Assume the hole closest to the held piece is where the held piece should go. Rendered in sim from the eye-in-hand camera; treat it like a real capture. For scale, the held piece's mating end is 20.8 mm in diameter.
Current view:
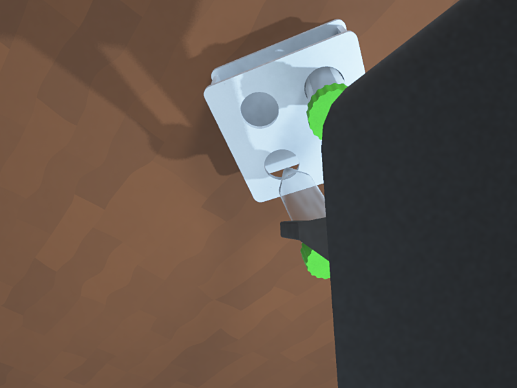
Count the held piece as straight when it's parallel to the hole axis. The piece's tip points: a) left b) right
a

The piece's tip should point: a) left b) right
b

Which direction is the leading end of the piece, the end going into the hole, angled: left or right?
left

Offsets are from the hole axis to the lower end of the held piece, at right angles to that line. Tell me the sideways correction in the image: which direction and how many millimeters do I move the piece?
Left, 3.1 mm

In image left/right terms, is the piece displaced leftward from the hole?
No

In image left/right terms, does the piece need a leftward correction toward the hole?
Yes
